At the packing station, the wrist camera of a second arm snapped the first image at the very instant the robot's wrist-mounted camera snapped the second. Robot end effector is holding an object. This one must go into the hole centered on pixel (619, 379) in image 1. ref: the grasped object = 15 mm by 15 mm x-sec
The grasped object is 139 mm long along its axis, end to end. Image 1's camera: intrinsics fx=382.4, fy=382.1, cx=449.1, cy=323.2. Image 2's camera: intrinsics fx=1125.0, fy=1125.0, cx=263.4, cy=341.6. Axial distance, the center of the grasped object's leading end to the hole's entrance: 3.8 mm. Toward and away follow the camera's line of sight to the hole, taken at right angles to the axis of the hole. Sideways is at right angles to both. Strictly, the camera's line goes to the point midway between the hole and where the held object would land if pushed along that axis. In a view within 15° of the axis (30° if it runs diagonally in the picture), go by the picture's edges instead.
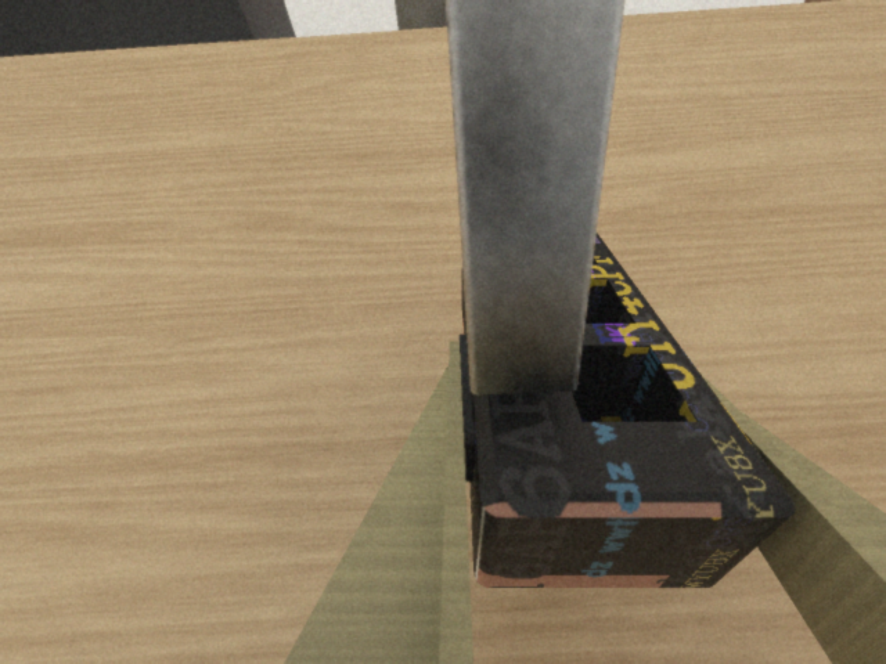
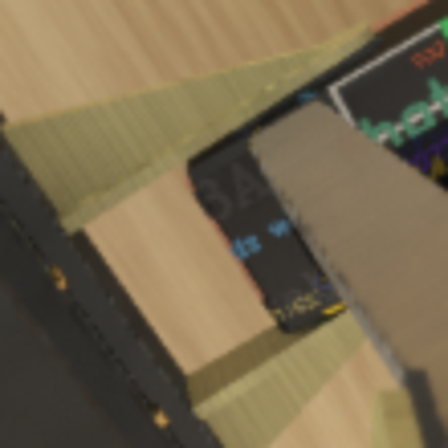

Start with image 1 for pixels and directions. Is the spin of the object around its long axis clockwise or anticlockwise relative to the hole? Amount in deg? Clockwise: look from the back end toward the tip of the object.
Clockwise, 2°

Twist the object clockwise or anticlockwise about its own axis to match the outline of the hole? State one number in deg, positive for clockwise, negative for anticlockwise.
-2

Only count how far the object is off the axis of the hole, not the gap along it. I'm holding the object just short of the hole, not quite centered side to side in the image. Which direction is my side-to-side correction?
Rightward.

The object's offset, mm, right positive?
-16 mm

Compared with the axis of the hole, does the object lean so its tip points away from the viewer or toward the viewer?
Toward

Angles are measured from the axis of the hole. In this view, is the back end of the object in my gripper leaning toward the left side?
Yes
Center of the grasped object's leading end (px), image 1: (517, 360)
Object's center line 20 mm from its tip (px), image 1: (520, 236)
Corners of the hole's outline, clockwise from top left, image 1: (555, 345), (650, 345), (699, 422), (581, 422)
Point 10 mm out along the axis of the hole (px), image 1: (638, 331)
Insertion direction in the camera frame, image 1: [0.00, 0.79, 0.61]
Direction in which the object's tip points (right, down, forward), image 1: [0.08, 0.85, 0.52]
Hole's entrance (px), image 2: (342, 226)
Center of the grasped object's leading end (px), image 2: (302, 156)
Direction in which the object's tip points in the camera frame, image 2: [-0.12, -0.32, 0.94]
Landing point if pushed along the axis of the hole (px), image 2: (300, 150)
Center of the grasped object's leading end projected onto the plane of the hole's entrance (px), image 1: (515, 378)

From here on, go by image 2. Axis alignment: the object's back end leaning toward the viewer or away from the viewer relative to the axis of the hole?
Toward

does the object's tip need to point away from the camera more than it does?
no
